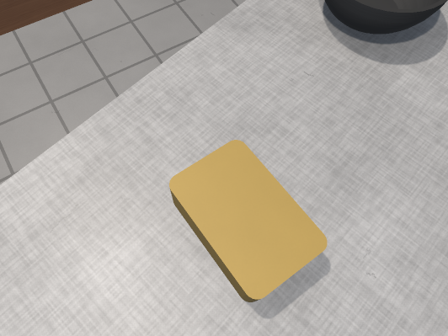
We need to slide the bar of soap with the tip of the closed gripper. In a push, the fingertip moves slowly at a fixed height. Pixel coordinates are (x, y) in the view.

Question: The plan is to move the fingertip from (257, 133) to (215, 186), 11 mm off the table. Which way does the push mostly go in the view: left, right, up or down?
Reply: down

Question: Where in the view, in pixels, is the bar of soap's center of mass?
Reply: (243, 218)

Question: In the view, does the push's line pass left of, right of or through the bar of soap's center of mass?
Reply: Left of it

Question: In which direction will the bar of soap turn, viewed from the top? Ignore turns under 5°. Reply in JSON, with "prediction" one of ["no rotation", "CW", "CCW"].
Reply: {"prediction": "CCW"}
